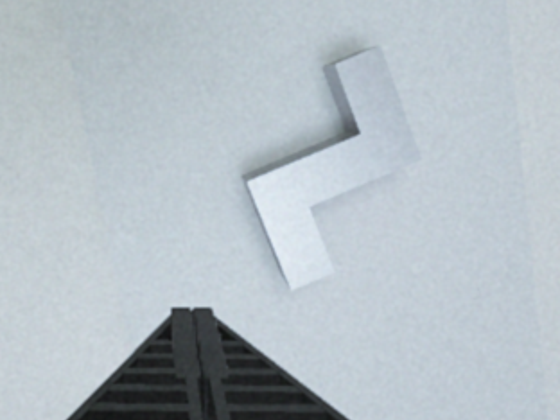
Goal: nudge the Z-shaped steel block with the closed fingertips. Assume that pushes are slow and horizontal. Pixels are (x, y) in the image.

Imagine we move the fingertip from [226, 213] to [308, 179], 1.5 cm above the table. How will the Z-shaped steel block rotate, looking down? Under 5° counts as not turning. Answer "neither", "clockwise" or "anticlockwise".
neither
